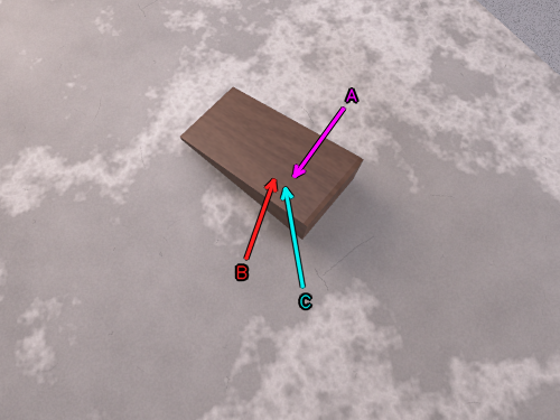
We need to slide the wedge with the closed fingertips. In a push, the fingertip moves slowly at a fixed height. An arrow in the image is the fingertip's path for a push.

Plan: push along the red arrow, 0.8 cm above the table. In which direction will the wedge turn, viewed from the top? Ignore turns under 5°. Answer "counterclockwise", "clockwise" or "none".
none
